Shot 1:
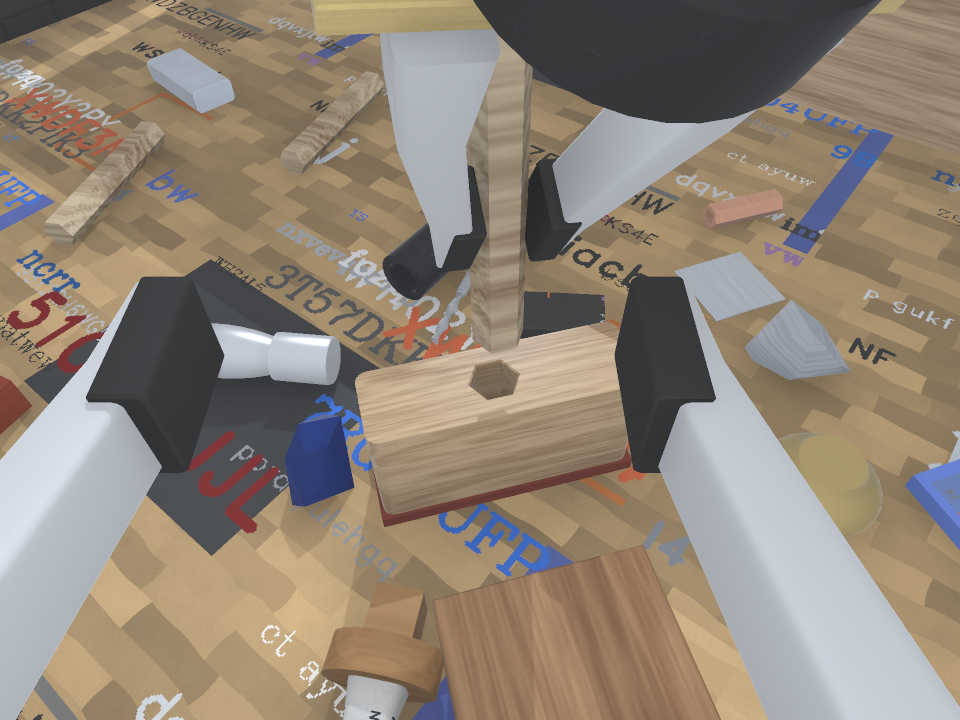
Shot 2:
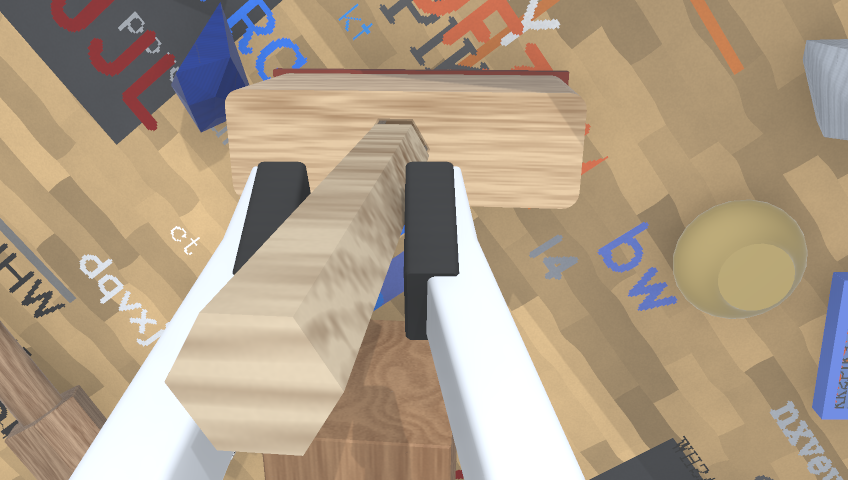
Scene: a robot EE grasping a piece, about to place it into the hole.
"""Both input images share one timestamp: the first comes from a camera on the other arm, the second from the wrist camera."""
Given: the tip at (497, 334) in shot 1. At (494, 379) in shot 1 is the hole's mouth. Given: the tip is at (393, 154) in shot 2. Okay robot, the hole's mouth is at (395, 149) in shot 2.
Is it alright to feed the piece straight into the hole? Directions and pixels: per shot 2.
No. Shift the piece 2.2 mm to the left and 2.7 mm toward the bottom of the picture. Then guide it straight in.
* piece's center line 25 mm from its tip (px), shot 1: (497, 279)
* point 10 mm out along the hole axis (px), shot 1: (493, 361)
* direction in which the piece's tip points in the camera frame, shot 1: [0.02, 0.65, 0.76]
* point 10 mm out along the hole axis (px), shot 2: (390, 156)
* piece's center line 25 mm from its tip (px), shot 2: (378, 180)
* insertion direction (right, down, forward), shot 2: [0.09, -0.34, 0.94]
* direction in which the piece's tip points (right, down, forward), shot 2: [0.09, -0.34, 0.94]
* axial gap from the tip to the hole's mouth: 20.1 mm
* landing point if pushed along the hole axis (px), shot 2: (403, 139)
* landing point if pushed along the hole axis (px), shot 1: (498, 372)

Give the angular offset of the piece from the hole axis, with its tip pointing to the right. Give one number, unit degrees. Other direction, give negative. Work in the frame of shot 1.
0
